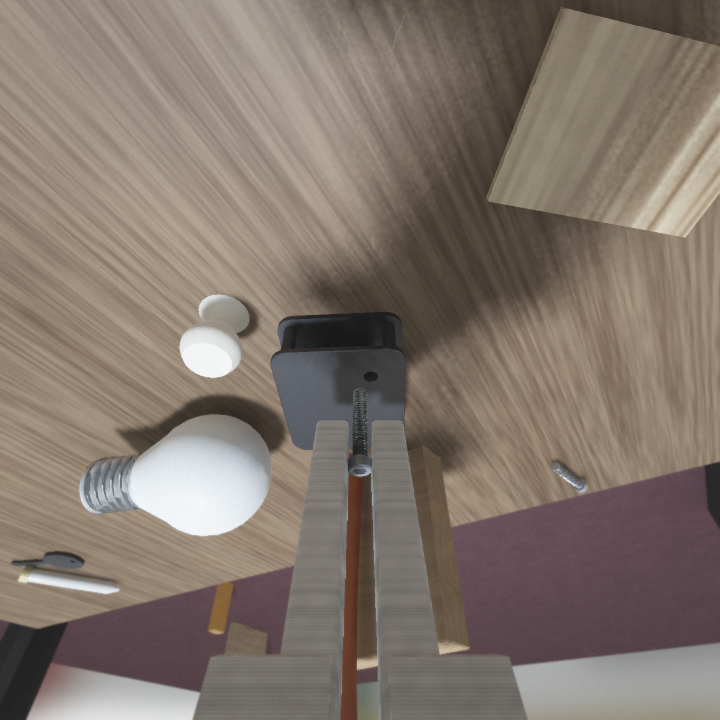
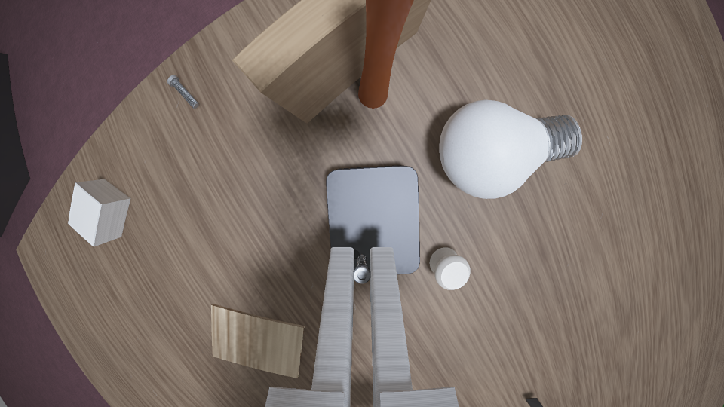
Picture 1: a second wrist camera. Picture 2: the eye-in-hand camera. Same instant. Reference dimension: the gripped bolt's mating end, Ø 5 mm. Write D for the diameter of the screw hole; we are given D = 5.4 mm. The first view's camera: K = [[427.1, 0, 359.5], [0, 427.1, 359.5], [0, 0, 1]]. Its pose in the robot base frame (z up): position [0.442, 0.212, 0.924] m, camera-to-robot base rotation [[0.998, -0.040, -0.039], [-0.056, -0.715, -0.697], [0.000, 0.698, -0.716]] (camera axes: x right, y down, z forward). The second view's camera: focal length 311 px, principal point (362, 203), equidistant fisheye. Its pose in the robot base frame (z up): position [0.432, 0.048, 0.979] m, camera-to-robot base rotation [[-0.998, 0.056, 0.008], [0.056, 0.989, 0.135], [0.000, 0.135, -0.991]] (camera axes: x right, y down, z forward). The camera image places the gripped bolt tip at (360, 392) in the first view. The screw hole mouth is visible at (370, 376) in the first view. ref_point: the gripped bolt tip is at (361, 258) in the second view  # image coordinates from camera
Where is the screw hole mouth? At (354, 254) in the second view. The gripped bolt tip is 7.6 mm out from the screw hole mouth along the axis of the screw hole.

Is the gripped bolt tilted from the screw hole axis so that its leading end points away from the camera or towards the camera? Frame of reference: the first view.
Towards

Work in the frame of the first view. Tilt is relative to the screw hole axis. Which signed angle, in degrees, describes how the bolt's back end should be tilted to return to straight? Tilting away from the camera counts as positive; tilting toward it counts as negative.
-4°

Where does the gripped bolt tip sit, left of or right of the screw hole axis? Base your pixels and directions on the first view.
Left

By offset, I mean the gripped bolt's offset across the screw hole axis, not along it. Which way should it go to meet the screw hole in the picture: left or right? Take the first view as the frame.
Right
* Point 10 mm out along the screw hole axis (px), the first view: (371, 397)
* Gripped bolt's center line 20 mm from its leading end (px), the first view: (360, 441)
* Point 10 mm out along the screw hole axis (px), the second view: (354, 260)
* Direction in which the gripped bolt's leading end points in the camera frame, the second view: [0.00, -0.06, 1.00]
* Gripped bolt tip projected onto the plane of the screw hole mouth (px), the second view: (361, 254)
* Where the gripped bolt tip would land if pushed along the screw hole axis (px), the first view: (360, 376)

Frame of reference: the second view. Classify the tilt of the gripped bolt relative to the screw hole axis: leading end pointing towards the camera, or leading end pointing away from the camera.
Away

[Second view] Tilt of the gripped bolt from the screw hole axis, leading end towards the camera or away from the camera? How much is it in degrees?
4° away
